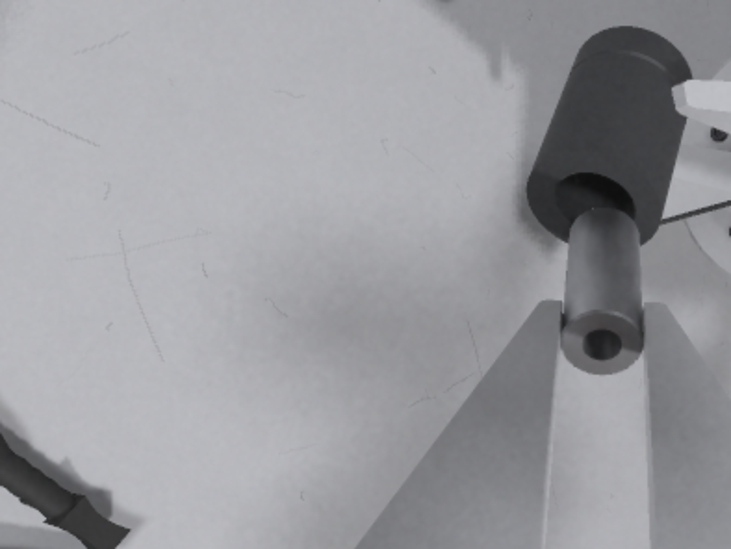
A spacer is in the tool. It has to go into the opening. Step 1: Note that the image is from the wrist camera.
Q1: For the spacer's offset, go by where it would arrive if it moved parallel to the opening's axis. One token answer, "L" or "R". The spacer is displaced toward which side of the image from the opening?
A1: R
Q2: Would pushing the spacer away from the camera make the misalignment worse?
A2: Yes
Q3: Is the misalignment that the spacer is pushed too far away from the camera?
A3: Yes
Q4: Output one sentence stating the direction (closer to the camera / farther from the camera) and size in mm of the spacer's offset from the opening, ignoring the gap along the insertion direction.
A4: The spacer is 3 mm farther from the camera.
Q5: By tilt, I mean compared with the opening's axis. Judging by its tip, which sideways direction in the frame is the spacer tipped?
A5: Left
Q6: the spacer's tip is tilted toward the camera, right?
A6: no
